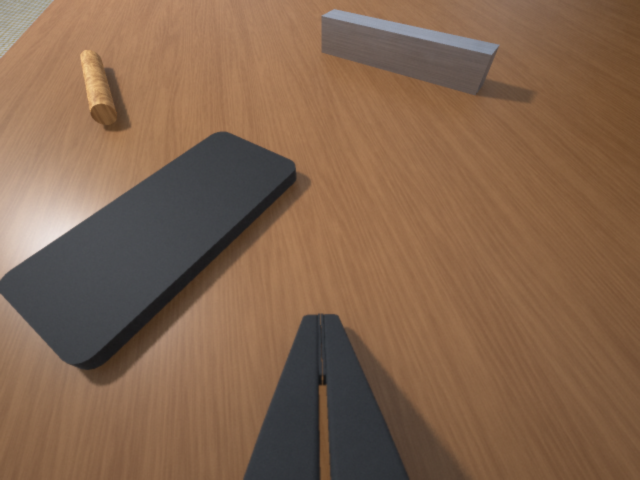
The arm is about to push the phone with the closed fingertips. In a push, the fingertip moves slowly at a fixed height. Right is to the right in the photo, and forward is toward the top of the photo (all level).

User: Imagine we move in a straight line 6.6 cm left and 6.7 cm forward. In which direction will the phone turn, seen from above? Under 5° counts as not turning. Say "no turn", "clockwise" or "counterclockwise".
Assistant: counterclockwise
